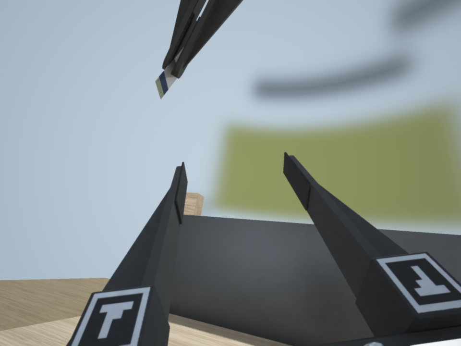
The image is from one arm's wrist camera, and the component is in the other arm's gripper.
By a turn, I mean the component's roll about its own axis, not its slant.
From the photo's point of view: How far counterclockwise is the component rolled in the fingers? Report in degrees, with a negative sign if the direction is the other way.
18.1

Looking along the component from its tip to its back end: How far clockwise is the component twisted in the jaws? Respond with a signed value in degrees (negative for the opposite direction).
-18.1

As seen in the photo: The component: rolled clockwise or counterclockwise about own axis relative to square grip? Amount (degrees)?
18.1° counterclockwise

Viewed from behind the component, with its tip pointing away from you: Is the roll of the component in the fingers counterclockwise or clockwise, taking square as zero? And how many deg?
18.1° clockwise
